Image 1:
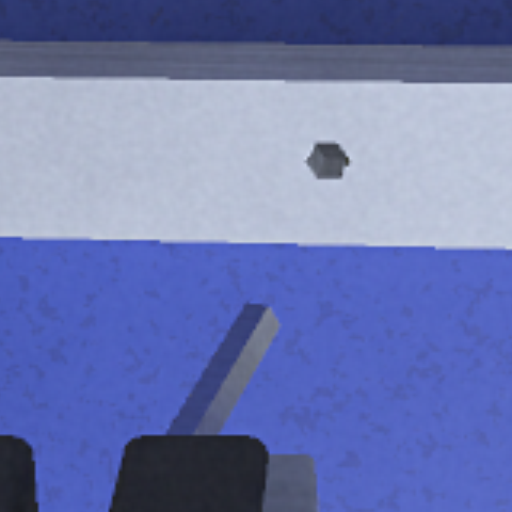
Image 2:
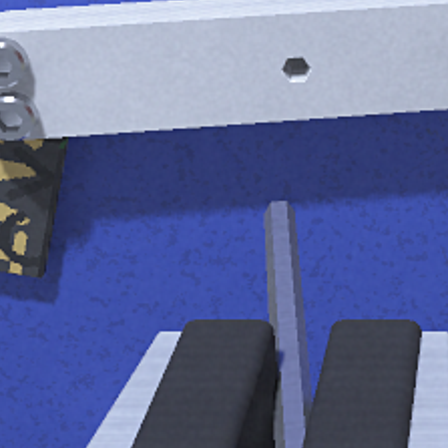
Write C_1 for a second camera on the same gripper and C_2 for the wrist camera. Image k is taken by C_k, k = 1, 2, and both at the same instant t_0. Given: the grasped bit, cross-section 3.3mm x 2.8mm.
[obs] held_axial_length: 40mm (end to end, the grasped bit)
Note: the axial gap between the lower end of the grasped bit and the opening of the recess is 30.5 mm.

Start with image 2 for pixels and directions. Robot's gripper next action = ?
Swing the grasped bit's tail end 7.0° to the left, pivoting on its tip. Shift the grasped bit 0.09 cm to the left and 0.29 cm nearer to the camera. Then push it straight in.
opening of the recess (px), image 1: (327, 160)
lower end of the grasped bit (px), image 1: (258, 321)
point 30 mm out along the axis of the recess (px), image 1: (264, 356)
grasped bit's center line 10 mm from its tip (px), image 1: (211, 401)
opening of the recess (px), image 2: (296, 69)
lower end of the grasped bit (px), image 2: (279, 211)
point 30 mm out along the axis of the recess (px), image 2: (275, 184)
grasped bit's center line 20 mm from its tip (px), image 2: (287, 326)
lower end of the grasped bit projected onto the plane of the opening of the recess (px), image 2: (299, 90)
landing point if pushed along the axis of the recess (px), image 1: (324, 128)
